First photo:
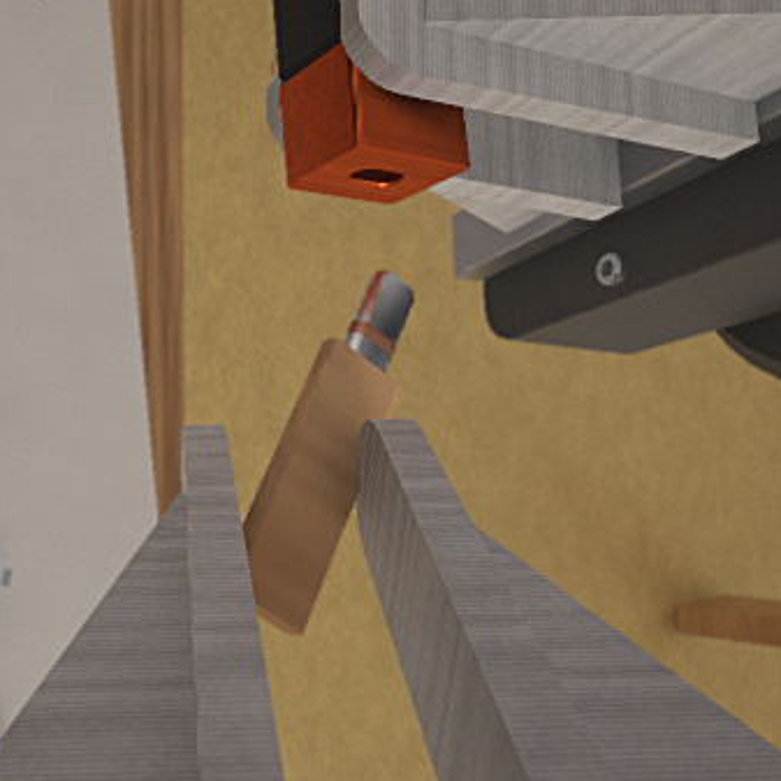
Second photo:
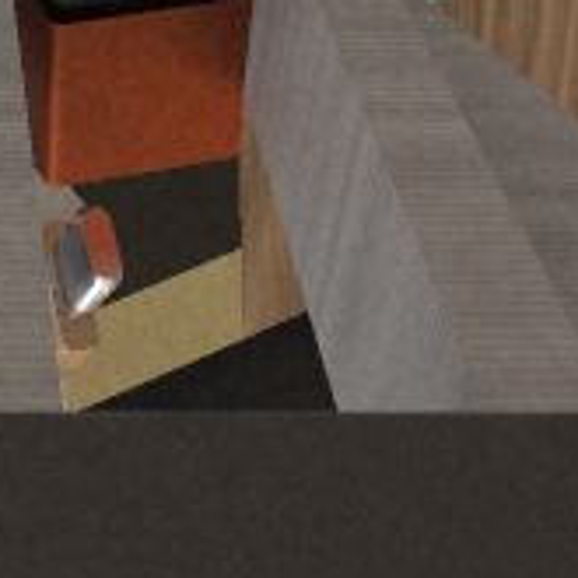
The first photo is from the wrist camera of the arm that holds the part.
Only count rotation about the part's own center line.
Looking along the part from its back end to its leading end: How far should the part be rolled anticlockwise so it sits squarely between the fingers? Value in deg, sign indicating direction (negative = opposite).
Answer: 31

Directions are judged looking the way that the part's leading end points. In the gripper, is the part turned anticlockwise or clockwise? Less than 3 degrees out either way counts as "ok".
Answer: Clockwise

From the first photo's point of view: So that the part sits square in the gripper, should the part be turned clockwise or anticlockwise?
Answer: Anticlockwise
